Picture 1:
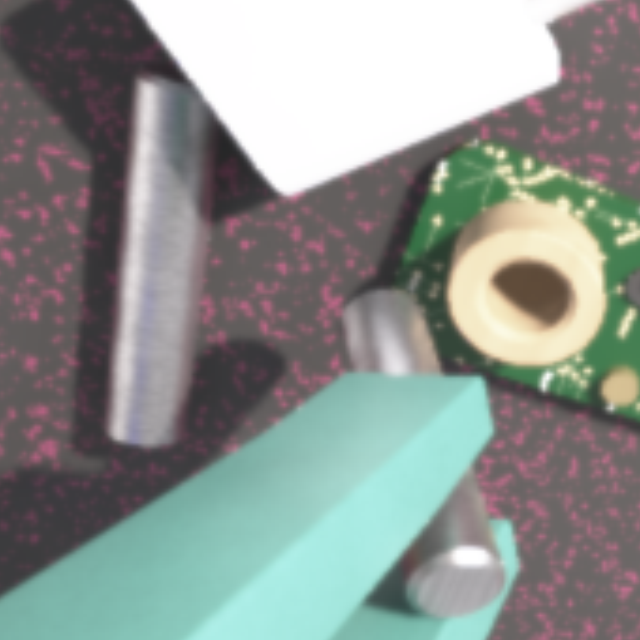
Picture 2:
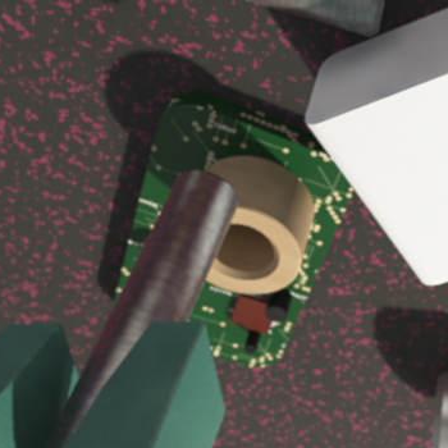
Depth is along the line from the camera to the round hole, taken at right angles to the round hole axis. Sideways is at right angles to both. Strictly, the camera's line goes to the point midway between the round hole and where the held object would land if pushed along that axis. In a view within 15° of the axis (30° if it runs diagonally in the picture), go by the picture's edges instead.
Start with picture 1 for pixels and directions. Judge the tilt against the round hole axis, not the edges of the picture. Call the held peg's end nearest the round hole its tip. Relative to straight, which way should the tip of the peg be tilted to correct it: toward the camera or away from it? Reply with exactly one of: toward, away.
away
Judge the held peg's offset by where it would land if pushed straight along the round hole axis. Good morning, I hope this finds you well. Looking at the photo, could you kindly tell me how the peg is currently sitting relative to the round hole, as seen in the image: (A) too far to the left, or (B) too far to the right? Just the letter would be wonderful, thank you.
A
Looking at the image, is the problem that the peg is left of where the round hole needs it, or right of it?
It's left of it.
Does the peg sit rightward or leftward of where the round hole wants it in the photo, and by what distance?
Leftward, 21.0 mm
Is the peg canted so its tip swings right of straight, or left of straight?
Left
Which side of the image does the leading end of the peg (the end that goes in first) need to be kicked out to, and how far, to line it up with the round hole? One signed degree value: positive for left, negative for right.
-14°
